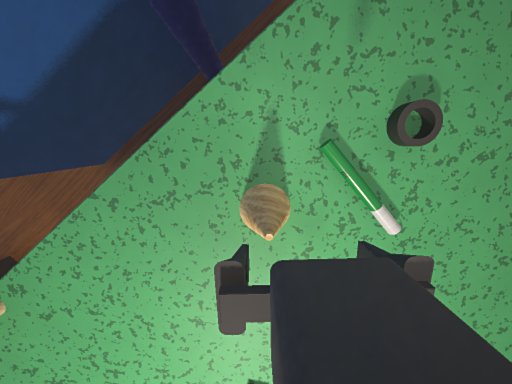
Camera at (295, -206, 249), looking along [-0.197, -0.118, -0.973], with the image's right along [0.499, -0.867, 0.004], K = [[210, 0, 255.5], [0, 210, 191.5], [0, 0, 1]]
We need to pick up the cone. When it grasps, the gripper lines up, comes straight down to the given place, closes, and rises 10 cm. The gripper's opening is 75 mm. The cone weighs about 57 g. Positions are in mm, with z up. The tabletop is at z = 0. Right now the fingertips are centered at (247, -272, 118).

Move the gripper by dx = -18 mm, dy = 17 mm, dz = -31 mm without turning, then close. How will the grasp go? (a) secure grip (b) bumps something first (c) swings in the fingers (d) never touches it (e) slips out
d

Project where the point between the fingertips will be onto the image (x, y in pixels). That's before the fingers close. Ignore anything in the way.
(266, 241)

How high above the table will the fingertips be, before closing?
86 mm

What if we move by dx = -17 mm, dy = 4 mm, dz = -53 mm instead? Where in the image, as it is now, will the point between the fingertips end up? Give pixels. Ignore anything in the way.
(277, 237)

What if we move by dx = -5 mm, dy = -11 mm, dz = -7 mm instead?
(310, 260)

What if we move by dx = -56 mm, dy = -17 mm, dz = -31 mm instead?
(277, 293)

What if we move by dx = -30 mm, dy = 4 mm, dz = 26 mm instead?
(280, 311)

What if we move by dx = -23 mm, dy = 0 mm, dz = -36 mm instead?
(279, 253)

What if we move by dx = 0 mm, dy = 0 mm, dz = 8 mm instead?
(305, 259)

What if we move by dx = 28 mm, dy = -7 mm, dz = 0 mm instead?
(334, 224)

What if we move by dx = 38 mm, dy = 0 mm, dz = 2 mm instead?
(335, 208)
